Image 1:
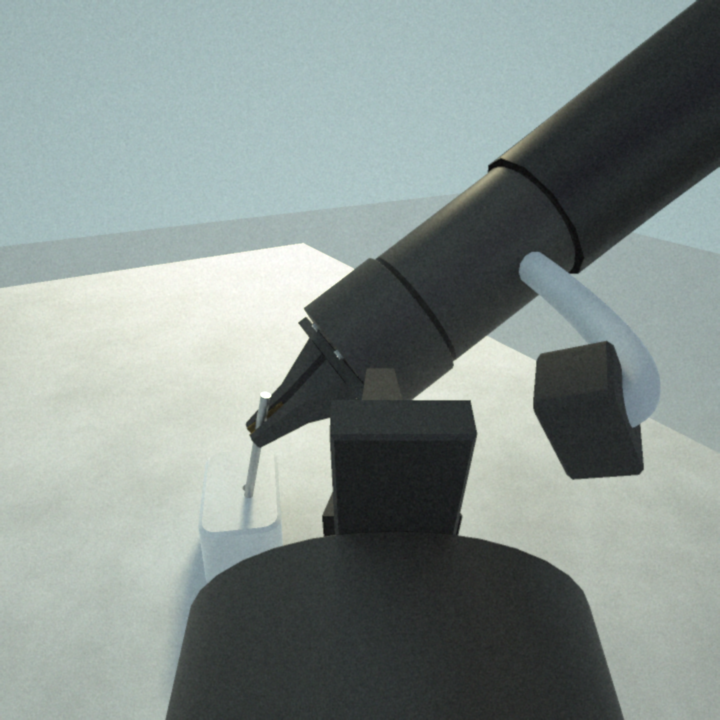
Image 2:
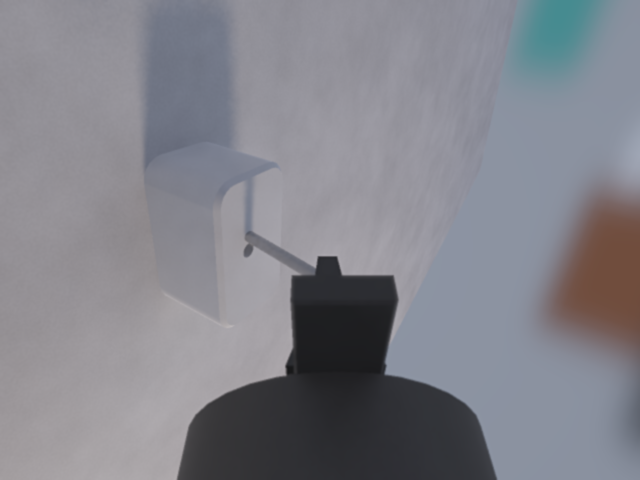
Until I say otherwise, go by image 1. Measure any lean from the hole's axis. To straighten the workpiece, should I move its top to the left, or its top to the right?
Top to the left
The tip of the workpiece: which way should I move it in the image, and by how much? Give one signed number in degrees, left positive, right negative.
-11°
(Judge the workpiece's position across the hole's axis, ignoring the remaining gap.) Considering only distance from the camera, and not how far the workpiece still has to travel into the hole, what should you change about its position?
Move it farther from the camera
